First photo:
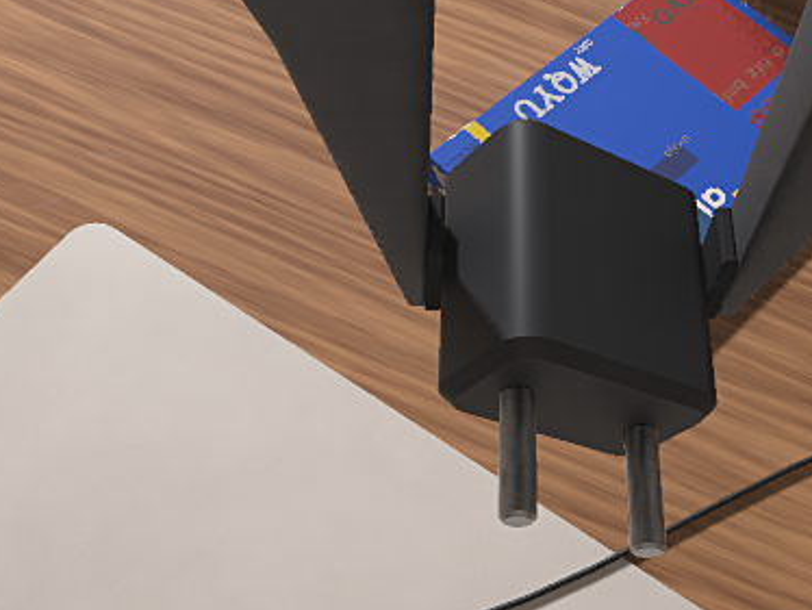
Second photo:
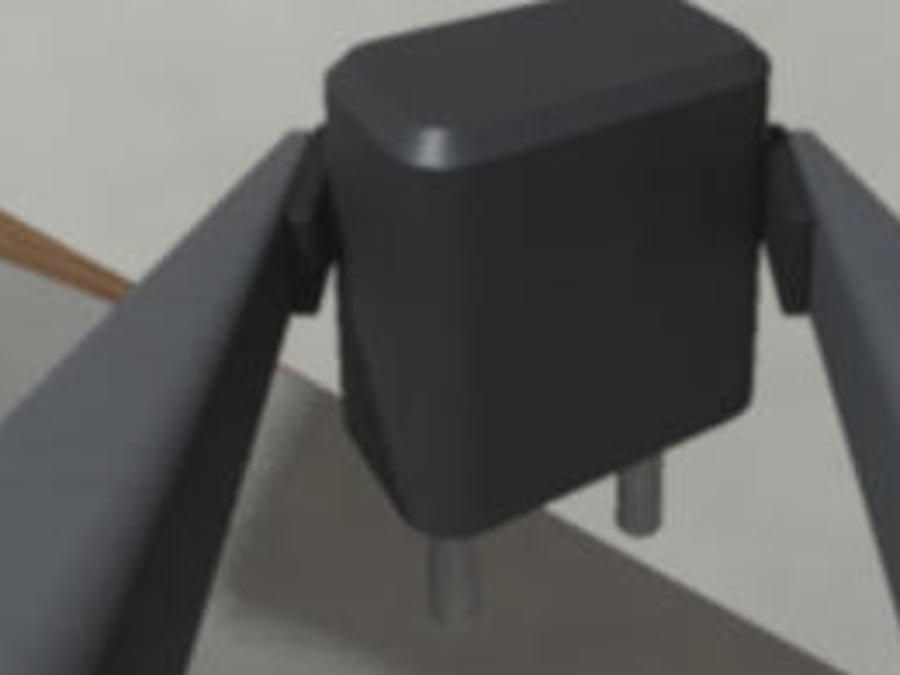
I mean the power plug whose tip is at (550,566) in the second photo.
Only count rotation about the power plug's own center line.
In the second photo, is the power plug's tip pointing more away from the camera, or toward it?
Away
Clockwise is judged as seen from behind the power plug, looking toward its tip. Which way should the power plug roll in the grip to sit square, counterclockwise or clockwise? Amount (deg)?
Clockwise, 30.9 degrees
